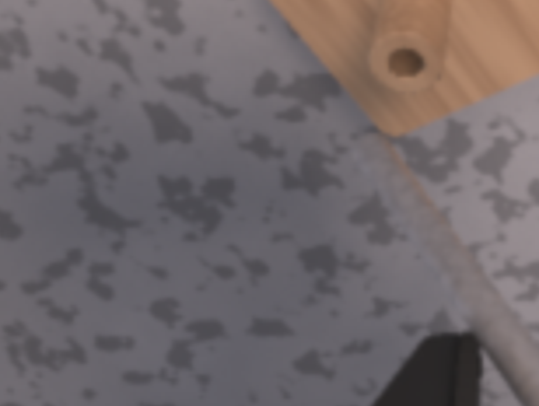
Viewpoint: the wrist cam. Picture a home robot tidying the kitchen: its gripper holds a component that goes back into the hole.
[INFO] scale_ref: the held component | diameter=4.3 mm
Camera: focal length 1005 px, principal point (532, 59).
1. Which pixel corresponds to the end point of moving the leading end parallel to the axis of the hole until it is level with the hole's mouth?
(386, 64)
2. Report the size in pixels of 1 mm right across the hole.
7.9
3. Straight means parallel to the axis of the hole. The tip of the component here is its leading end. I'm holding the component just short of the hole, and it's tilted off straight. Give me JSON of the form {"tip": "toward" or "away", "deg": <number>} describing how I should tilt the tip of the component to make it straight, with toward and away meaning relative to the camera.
{"tip": "toward", "deg": 8.0}
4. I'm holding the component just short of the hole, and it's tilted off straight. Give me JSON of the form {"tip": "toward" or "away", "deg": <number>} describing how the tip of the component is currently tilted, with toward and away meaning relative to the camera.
{"tip": "away", "deg": 8.0}
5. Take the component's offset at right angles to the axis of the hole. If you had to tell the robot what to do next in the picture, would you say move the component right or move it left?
I'd say move it right.
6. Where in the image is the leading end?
(370, 147)
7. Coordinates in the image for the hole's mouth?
(406, 64)
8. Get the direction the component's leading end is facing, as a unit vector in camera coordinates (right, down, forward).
[-0.51, -0.50, 0.70]
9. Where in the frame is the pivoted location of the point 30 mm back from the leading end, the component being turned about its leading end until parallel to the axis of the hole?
(326, 368)
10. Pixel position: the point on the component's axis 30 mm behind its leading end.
(497, 329)
